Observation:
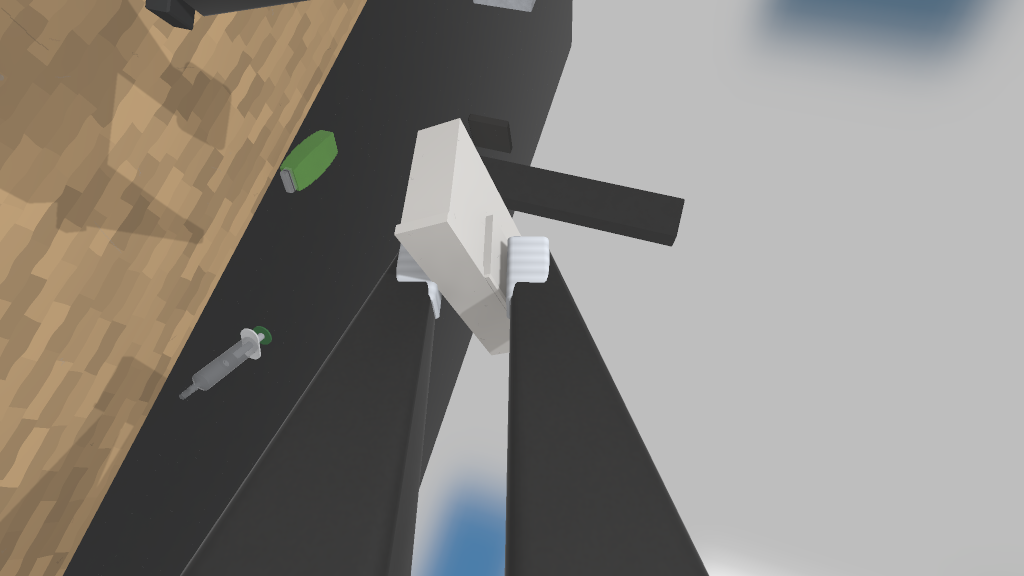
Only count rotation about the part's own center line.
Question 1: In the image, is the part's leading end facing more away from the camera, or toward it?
away
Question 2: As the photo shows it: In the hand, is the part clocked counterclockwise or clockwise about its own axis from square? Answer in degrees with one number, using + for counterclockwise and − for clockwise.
+20
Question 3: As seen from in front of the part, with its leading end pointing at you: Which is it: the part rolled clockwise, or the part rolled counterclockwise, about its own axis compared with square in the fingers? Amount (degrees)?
20° clockwise
